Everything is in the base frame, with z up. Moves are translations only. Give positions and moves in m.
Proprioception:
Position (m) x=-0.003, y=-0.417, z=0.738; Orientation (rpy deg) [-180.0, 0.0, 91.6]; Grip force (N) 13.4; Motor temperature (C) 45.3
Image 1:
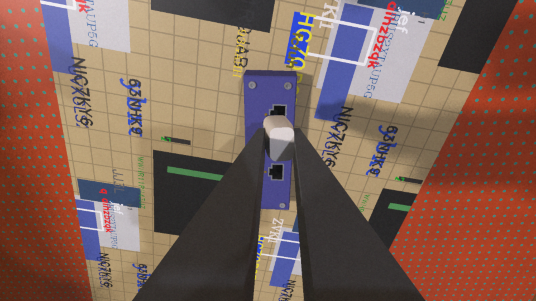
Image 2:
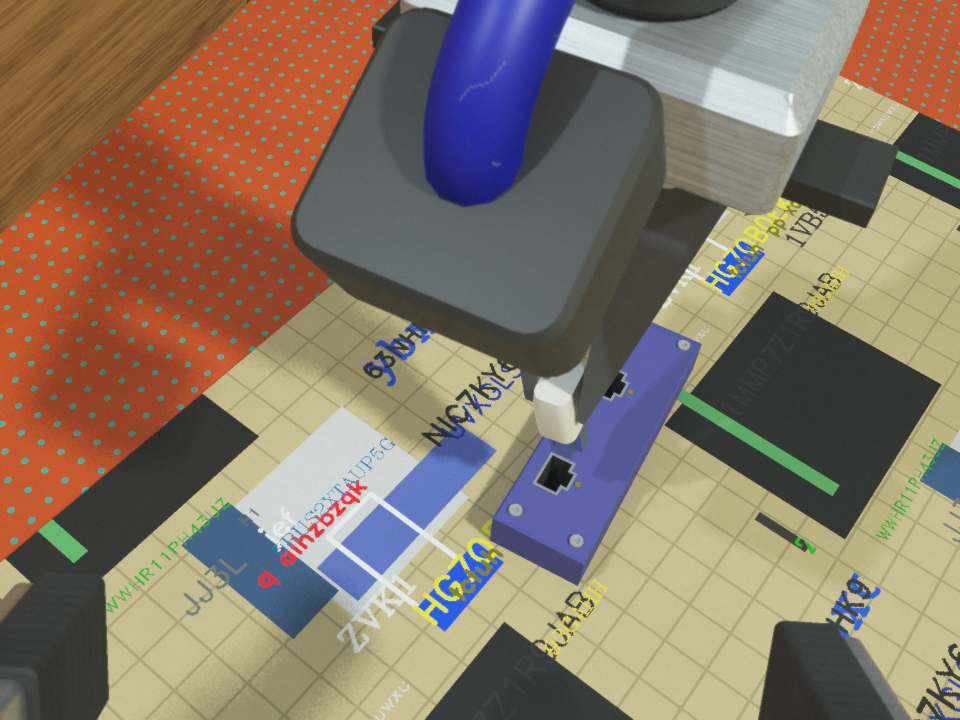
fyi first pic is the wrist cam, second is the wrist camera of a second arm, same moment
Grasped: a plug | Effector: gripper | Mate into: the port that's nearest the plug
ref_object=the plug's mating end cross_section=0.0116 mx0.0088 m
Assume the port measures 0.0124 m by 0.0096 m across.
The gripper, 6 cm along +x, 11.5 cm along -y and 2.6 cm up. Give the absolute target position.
x=0.057, y=-0.532, z=0.764
